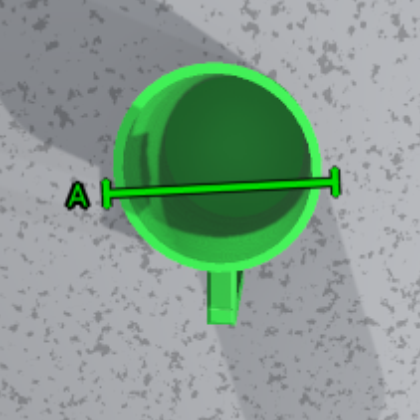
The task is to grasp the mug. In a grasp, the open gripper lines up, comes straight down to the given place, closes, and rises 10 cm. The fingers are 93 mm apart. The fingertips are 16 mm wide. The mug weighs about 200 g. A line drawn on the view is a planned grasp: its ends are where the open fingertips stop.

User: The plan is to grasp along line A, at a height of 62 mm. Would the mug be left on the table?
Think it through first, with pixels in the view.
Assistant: Open fingertips: (106, 193) and (335, 182)
Way in: clear.
The fingers overlap it by 24 mm from their tips.
Width at the pads: 74 mm
Once gripped, the pads press on it head-on.
Weight: about 200 g
Center of mass: (229, 170), 4 mm horizontally from the middle of where it's gripped
The pads can hold that.
Answer: No.
